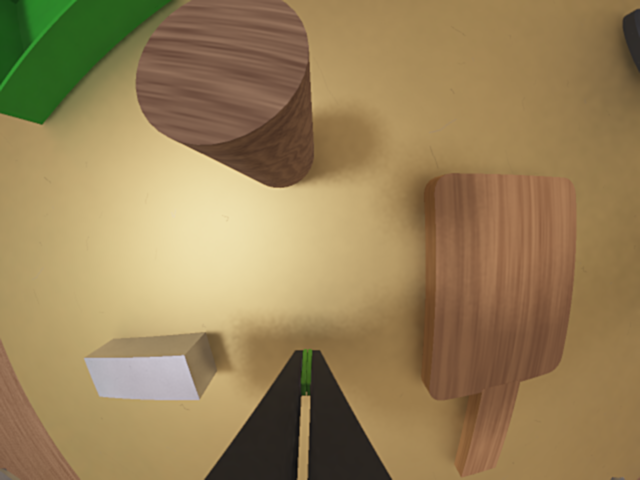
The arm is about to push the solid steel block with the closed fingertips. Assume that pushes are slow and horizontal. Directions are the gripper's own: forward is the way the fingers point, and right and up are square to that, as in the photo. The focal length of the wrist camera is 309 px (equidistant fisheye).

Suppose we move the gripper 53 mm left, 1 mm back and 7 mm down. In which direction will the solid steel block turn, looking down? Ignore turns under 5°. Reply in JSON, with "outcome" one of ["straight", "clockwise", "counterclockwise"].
{"outcome": "straight"}

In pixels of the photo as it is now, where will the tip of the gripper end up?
(198, 363)

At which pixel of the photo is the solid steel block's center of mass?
(149, 366)
